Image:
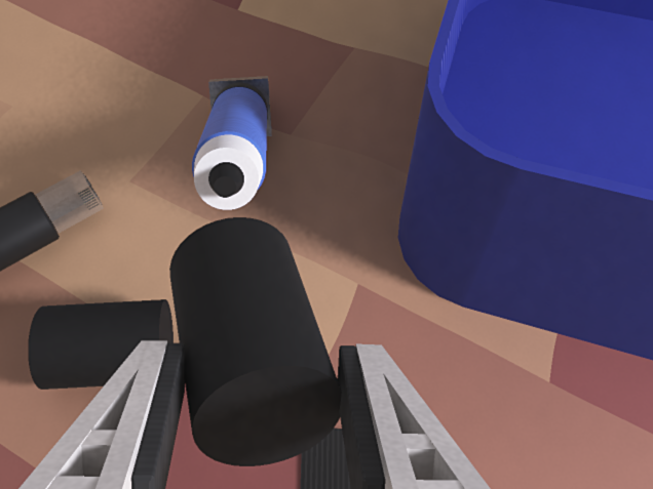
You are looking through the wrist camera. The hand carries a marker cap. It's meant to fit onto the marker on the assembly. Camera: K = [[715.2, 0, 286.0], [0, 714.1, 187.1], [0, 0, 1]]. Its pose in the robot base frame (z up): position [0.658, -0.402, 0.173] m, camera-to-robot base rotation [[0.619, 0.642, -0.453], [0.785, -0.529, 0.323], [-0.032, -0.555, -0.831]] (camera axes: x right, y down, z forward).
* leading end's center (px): (231,265)
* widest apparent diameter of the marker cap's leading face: 123 px
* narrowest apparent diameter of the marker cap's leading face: 91 px
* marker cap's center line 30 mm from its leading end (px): (266,408)
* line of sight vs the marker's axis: 18.0°
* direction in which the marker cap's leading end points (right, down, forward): [-0.22, -0.57, 0.79]
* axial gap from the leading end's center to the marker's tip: 31.0 mm
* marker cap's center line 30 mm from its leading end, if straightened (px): (219,358)
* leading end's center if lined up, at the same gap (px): (213,242)
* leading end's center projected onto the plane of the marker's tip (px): (238,205)
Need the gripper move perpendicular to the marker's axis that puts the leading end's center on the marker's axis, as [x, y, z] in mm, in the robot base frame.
[-3.7, -0.6, 3.4]
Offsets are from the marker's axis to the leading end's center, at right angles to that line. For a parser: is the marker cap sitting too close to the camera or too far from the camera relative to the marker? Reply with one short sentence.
It is too far from the camera.
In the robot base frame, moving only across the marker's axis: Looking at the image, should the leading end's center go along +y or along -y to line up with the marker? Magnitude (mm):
-y, 0.6 mm
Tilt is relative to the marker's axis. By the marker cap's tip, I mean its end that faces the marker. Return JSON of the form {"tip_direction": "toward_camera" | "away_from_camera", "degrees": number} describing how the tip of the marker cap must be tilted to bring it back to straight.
{"tip_direction": "away_from_camera", "degrees": 15.7}
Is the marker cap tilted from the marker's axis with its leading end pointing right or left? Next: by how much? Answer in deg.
left, 14.7°
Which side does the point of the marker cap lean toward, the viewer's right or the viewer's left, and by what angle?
The viewer's left, 14.7°
